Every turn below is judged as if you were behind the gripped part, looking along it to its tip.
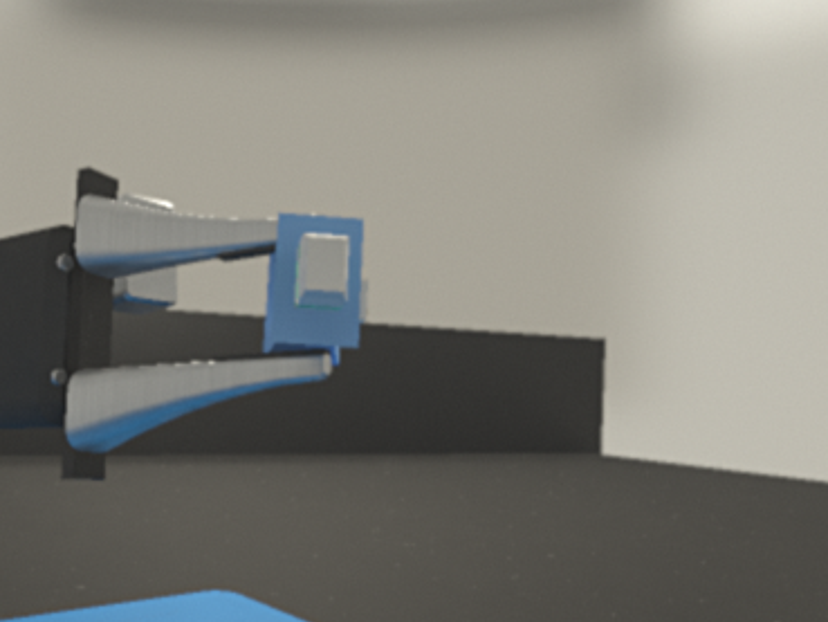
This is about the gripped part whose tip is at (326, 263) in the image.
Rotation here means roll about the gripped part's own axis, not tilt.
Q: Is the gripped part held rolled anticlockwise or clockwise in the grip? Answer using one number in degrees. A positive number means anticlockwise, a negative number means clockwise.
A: 2
